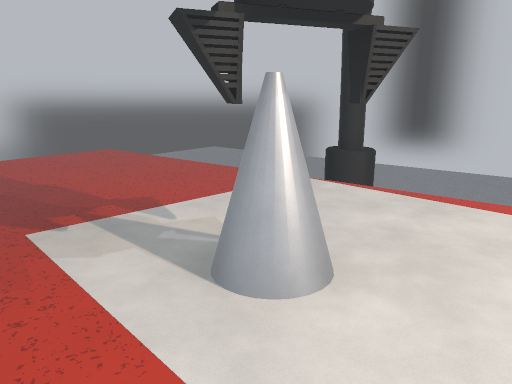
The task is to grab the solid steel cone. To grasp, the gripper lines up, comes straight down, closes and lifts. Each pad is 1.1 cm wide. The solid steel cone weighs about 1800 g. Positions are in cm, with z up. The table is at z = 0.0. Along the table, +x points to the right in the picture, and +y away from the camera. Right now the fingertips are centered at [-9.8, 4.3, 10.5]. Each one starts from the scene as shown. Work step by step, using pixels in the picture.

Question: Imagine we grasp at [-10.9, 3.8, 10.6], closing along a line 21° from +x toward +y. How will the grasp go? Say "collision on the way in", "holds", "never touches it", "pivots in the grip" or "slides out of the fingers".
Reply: Open fingertips: [218, 102] and [338, 101]
Their height above the table: 10.6 cm
Way in: clear.
The fingers overlap it by 1.3 cm from their tips.
They meet a corner or a slope.
That's too steep for friction to hold.
Answer: slides out of the fingers

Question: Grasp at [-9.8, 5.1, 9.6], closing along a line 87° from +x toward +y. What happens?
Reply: Open fingertips: [302, 121] and [296, 115]
Their height above the table: 9.6 cm
Way in: clear.
The fingers overlap it by 0.9 cm from their tips.
They meet a corner or a slope.
That's too steep for friction to hold.
Answer: It slips out as the fingers close.

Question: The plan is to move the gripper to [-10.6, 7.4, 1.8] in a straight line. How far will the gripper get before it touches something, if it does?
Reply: Path of the gripper's tip: [300, 103] to [280, 230]
Height above the table: 10.5 cm to 1.8 cm
After 2.8 cm, the body of the gripper hits the solid steel cone at [281, 73].
Answer: About 2.8 cm
